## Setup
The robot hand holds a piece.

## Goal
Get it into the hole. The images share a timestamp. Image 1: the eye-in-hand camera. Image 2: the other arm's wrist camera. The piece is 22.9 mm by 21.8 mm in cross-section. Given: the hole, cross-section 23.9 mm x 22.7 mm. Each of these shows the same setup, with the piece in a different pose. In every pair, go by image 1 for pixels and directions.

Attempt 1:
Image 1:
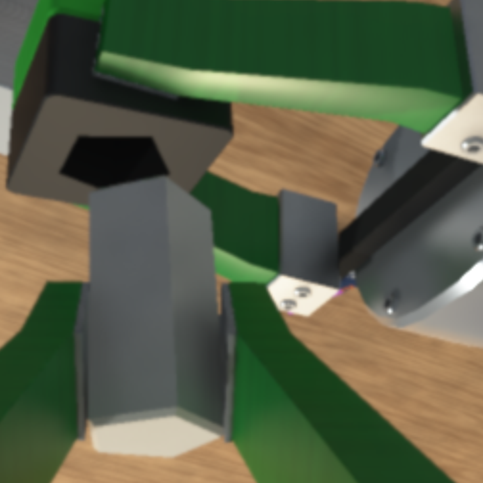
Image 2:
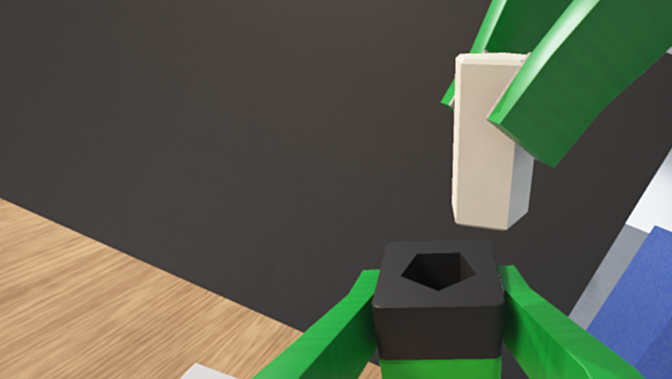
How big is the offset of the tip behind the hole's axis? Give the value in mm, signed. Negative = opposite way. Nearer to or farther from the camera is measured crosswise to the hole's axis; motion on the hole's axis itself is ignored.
-13.8

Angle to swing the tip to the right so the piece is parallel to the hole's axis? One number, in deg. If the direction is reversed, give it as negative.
1

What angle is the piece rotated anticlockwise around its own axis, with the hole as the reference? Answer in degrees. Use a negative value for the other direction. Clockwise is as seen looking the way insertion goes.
21
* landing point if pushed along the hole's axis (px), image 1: (143, 124)
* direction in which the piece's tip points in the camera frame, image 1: [-0.02, -0.85, 0.53]
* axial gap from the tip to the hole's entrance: 18.7 mm

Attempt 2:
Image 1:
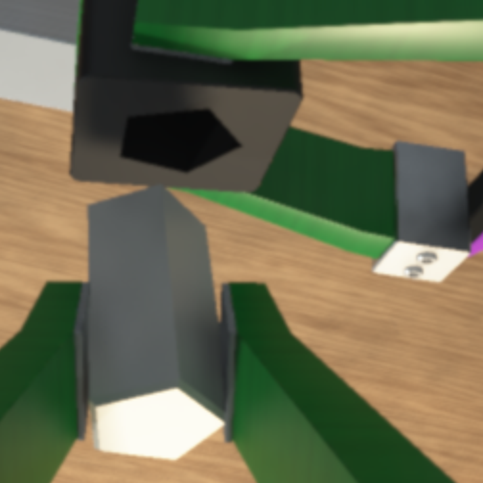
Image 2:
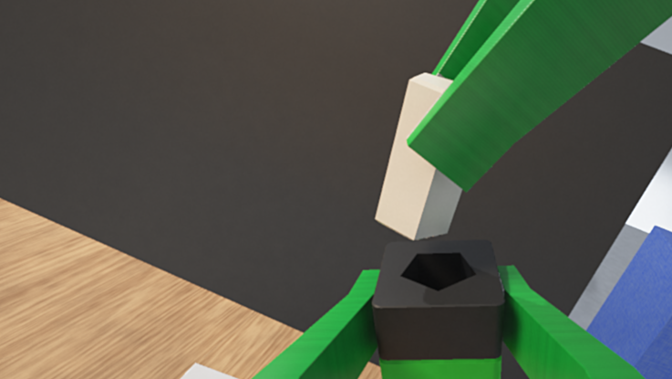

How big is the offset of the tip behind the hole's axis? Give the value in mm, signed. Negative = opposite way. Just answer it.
7.6

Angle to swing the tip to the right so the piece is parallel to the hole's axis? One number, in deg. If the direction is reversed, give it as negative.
4

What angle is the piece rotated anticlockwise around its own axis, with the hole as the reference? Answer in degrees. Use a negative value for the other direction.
8
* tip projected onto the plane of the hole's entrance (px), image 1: (142, 161)
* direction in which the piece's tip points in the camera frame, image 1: [-0.04, -0.71, 0.70]
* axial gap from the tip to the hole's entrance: 13.7 mm
